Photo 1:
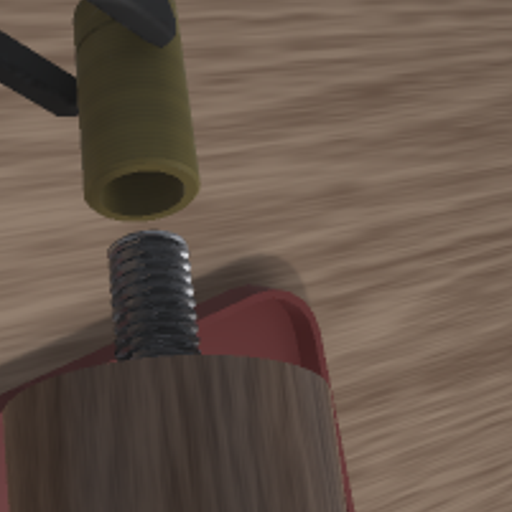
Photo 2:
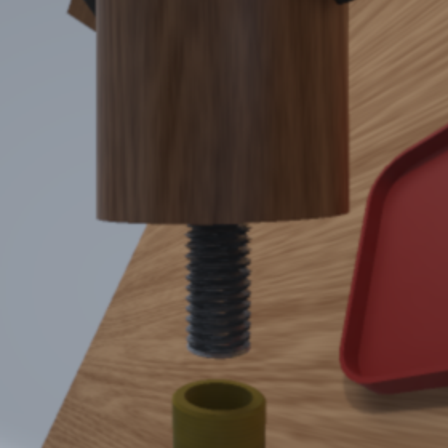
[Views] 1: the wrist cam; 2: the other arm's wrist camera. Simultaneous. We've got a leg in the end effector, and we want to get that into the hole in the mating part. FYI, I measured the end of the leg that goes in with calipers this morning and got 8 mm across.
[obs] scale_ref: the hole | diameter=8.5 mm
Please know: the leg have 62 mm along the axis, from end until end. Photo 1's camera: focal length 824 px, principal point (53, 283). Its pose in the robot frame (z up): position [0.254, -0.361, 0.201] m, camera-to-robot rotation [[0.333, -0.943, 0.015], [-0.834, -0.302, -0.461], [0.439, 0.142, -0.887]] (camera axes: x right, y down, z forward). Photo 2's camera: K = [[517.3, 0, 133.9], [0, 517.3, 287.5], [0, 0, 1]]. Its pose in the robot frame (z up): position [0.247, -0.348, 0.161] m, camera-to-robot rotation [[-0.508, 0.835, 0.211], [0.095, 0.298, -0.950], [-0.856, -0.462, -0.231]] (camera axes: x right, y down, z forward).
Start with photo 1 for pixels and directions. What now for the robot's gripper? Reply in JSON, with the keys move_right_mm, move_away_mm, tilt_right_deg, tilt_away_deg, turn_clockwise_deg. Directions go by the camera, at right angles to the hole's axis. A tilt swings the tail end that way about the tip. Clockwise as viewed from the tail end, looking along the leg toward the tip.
{"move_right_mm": 0.0, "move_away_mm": 0.0, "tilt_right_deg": 0, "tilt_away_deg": 0, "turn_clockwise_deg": 0}
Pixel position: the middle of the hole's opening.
(142, 194)
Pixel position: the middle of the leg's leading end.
(147, 248)
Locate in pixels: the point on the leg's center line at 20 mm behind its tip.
(167, 452)
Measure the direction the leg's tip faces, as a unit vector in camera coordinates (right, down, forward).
[-0.04, -0.90, 0.44]
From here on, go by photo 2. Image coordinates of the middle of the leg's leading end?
(218, 348)
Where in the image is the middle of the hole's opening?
(218, 395)
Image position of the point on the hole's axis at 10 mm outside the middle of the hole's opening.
(218, 318)
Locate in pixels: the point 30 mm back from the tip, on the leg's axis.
(217, 89)
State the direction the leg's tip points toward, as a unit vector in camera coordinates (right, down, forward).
[0.04, 0.98, 0.20]
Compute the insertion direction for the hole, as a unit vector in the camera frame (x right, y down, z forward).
[0.04, 0.98, 0.20]
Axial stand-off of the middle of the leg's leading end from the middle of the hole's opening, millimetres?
6 mm
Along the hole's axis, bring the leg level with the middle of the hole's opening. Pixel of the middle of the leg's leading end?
(218, 395)
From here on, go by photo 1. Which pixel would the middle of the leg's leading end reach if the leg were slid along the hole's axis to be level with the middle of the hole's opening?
(142, 194)
